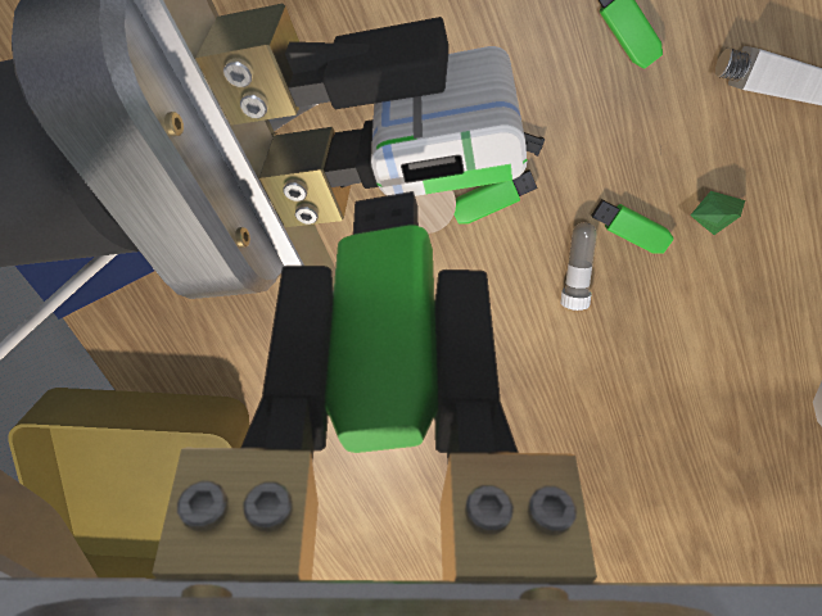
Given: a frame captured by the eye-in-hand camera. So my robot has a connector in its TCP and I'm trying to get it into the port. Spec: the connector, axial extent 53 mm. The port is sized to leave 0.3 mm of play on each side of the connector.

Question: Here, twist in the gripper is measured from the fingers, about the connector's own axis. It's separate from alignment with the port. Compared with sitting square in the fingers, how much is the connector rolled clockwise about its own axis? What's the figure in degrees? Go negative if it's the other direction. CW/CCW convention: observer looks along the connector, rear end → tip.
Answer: -15
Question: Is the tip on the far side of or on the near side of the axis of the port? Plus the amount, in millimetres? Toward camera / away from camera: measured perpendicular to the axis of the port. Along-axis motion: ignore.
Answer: far side, 1.7 mm
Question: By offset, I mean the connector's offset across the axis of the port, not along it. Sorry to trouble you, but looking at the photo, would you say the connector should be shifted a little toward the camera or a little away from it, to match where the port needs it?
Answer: toward
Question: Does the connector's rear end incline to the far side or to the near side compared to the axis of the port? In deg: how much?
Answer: 0°
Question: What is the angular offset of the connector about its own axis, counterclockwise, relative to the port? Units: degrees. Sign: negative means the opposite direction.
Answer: +1
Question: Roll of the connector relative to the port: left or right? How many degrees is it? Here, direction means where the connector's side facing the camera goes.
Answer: left, 1°
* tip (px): [386, 203]
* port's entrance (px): [432, 169]
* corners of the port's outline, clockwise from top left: [399, 164], [461, 153], [465, 173], [405, 183]
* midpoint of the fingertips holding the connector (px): [384, 300]
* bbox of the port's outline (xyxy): [399, 153, 465, 183]
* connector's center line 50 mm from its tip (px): [381, 424]
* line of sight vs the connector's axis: 42°
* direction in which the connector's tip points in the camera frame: [-0.01, -0.77, 0.63]
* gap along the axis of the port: 8.6 mm
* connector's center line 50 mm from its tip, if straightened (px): [381, 424]
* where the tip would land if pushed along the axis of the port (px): [387, 175]
